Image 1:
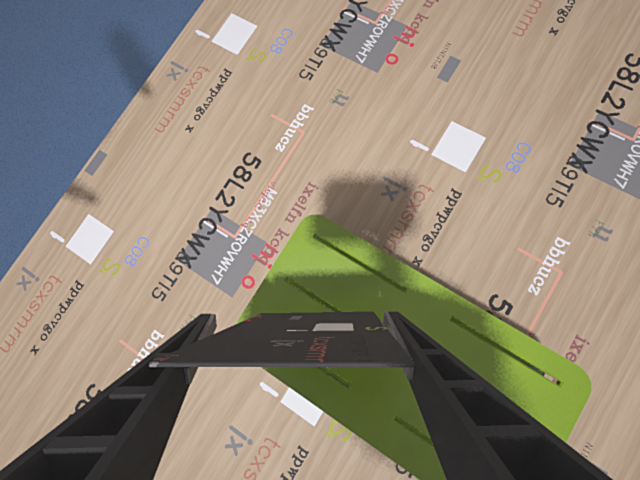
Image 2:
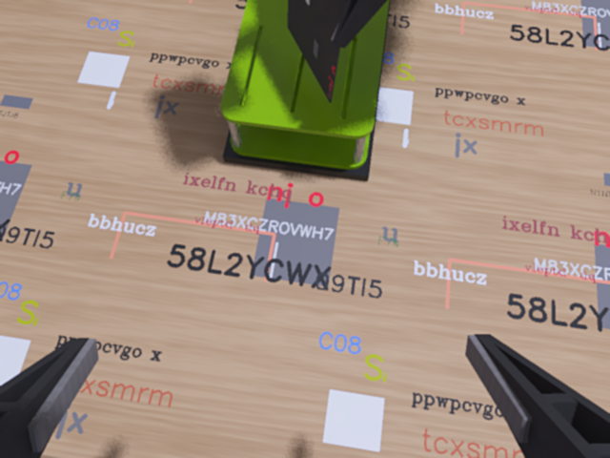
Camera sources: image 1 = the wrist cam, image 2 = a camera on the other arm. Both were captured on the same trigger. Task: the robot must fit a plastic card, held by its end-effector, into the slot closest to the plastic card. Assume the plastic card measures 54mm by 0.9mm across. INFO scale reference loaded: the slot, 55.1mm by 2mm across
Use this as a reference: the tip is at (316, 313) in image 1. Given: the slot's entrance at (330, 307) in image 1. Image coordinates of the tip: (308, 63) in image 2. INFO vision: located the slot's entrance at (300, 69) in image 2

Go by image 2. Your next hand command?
Swing the plastic card's back end 3.5 deg left, pivoting on its tip. Twist it 33.4 deg clockwise, as seen from its back end. Shift the plastic card 4.6 mm left and 5.2 mm away from the camera. Then guide it straight in.
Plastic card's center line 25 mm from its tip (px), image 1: (310, 320)
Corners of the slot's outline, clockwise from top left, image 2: (305, 31), (309, 31), (294, 111), (290, 110)
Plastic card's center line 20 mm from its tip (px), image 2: (310, 36)
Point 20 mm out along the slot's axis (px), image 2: (299, 44)
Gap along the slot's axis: 11.2 mm
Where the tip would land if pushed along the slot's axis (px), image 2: (308, 77)
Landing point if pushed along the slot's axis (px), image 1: (317, 312)
